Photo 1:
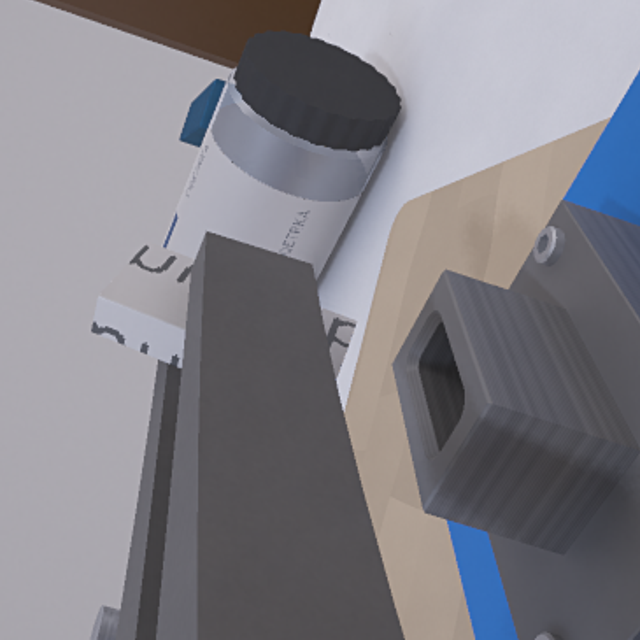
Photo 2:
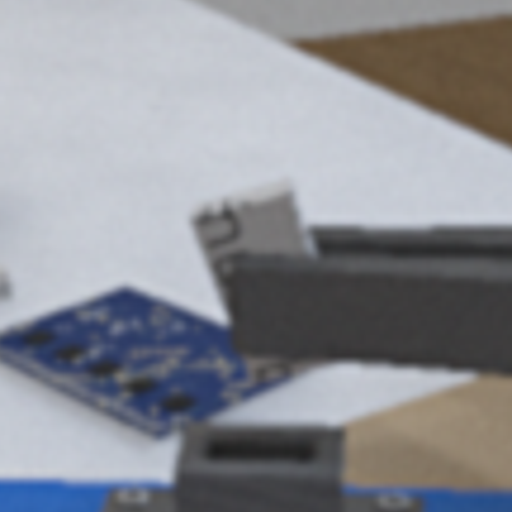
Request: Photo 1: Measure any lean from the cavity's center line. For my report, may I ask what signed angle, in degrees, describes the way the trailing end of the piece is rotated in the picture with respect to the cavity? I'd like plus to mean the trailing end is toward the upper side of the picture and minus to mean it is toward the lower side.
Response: +4°
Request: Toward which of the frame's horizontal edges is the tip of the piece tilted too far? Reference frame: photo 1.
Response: Toward the bottom edge
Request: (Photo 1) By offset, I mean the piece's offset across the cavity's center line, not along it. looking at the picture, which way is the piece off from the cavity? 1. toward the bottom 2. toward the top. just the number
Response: 1
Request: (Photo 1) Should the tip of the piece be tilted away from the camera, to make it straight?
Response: Yes
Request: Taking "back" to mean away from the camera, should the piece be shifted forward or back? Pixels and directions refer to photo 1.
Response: back
